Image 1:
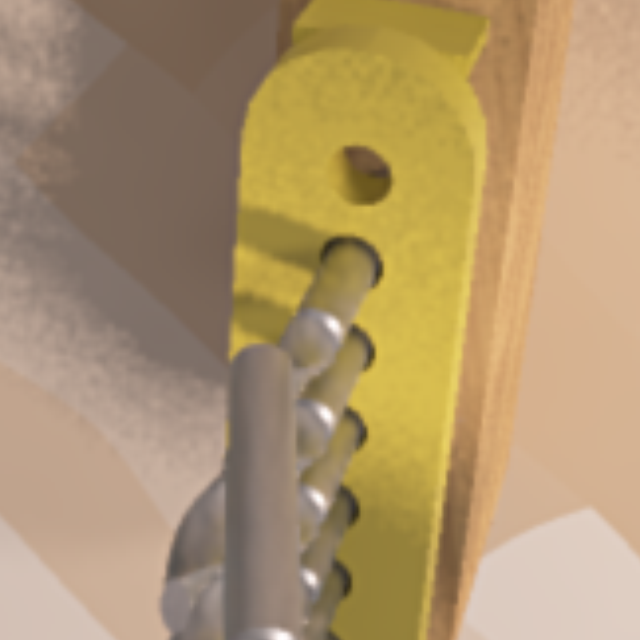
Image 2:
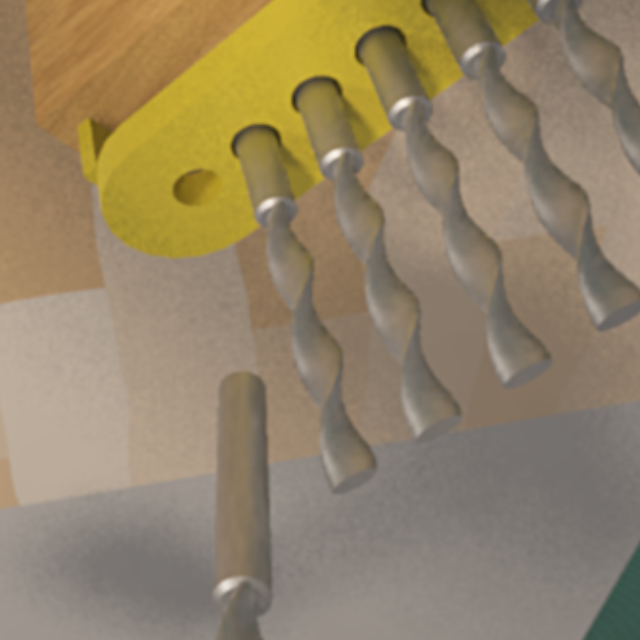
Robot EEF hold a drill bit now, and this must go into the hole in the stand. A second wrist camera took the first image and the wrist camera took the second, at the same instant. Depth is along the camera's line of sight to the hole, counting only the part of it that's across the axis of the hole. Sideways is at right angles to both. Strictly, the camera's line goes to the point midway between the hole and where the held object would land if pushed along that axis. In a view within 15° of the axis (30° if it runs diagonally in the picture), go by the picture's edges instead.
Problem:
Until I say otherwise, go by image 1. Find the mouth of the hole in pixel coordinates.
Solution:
(359, 175)
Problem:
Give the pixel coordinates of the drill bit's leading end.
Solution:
(260, 365)
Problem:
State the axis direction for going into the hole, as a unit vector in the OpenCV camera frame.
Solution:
[0.33, -0.36, 0.88]
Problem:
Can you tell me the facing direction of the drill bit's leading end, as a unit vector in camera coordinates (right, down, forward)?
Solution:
[0.01, -0.43, 0.90]
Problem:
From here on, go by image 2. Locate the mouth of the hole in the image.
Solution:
(197, 187)
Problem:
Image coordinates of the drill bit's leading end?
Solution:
(242, 387)
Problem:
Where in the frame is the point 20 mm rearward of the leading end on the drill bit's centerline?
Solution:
(242, 491)
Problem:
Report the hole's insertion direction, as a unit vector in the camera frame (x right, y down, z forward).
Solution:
[-0.18, -0.65, 0.74]
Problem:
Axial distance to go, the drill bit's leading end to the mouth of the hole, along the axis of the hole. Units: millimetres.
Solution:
40.6 mm
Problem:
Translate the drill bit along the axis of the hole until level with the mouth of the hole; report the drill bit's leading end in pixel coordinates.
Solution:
(196, 185)
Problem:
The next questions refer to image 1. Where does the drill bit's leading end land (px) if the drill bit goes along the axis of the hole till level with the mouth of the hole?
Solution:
(363, 178)
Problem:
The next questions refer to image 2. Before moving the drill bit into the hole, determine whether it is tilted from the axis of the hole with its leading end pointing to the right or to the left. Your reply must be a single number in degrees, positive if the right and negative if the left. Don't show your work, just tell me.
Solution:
8
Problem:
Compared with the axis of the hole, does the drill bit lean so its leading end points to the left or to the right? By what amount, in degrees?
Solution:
8° right
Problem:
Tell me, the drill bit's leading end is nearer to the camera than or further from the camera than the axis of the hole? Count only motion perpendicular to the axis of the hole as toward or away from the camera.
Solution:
nearer
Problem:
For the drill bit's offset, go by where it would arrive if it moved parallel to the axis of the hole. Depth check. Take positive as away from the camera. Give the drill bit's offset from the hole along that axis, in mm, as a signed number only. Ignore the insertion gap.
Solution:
-0.7
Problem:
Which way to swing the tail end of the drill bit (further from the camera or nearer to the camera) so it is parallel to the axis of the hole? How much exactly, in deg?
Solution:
17° further
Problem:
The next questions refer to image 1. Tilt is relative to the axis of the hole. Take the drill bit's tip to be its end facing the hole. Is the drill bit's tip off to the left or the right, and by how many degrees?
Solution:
The left, 18°
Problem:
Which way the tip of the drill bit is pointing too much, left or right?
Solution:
It points too much to the left.
